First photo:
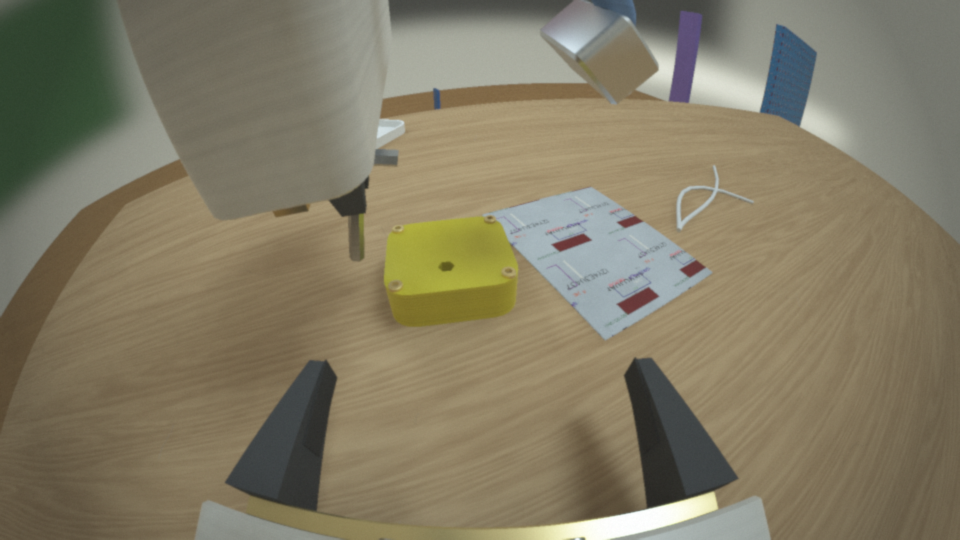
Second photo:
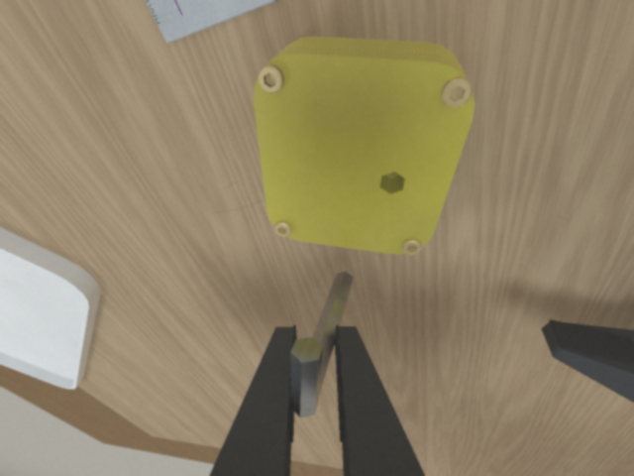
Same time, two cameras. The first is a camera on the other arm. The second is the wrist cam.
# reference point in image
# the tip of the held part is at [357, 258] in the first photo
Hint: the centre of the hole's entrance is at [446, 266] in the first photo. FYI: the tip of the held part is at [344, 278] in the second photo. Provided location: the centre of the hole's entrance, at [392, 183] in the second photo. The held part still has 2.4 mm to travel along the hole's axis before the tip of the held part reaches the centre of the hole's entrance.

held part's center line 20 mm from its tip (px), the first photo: [356, 219]
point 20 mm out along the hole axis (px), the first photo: [442, 228]
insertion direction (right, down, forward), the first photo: [0.01, 0.76, 0.65]
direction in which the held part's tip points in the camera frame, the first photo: [-0.16, 0.82, 0.55]
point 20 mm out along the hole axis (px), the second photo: [390, 228]
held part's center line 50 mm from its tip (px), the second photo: [302, 402]
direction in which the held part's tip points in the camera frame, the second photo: [0.27, -0.49, 0.83]
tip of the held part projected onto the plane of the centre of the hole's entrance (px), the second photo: [345, 273]
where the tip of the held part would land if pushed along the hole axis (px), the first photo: [358, 262]

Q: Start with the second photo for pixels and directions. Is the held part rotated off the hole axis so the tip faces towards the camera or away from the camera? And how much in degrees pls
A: away, 11°

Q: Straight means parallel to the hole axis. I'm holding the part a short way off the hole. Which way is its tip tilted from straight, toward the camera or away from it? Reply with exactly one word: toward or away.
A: away

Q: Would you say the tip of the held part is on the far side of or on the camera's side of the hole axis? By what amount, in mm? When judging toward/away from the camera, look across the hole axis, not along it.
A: far side, 40.7 mm

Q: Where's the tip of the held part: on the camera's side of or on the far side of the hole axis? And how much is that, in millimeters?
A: far side, 40.7 mm

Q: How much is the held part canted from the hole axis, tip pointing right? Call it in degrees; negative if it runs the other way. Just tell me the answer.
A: 5
